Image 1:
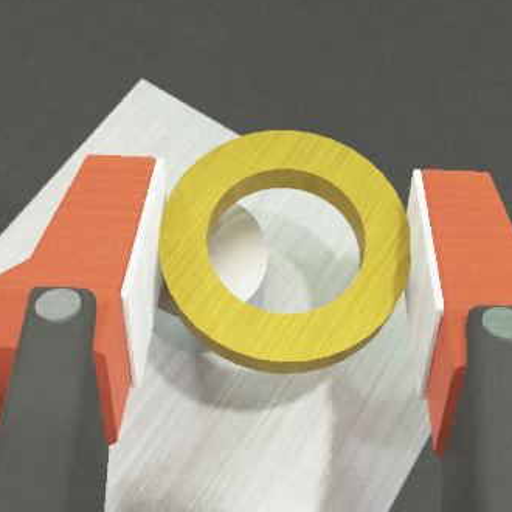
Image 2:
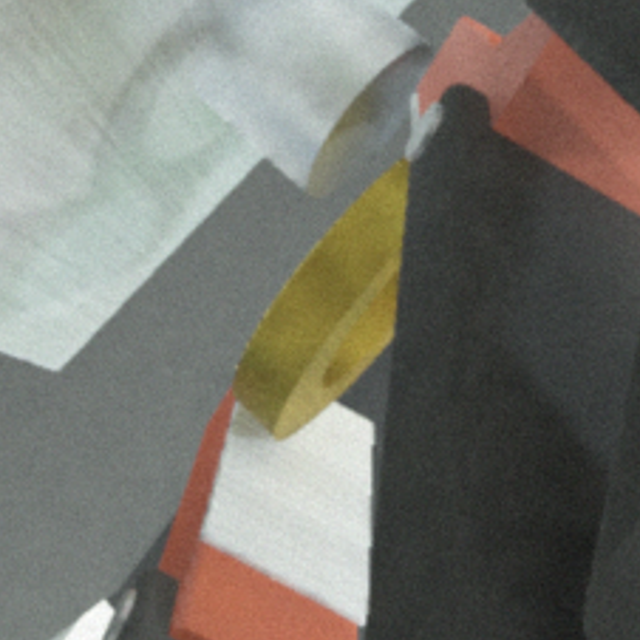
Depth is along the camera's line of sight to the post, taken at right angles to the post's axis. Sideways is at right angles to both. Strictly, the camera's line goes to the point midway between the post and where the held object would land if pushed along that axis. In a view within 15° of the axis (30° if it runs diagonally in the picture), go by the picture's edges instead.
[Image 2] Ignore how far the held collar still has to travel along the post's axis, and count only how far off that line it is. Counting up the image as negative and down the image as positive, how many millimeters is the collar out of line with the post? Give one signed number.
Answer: +12 mm

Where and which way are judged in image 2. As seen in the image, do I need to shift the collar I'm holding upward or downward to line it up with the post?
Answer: upward

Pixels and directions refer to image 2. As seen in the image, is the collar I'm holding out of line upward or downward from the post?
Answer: downward
